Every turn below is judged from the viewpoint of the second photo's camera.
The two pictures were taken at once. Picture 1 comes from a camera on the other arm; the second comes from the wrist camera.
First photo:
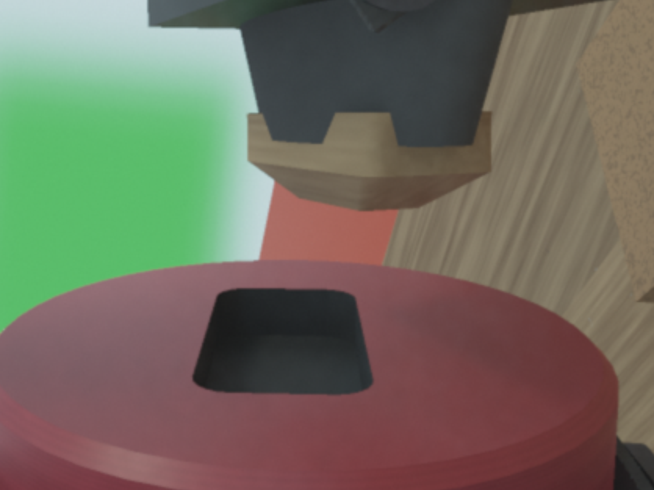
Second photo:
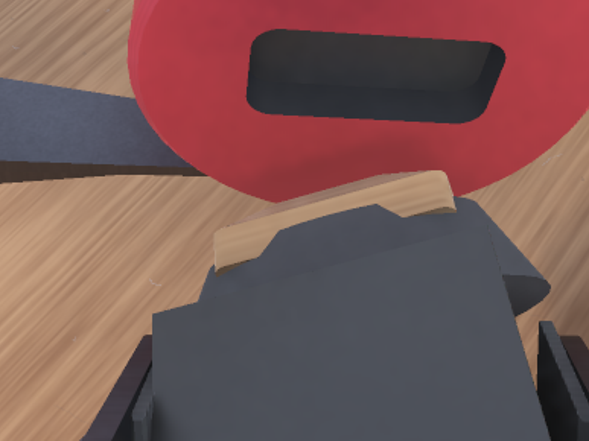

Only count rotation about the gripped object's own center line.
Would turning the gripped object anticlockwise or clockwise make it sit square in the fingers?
Clockwise
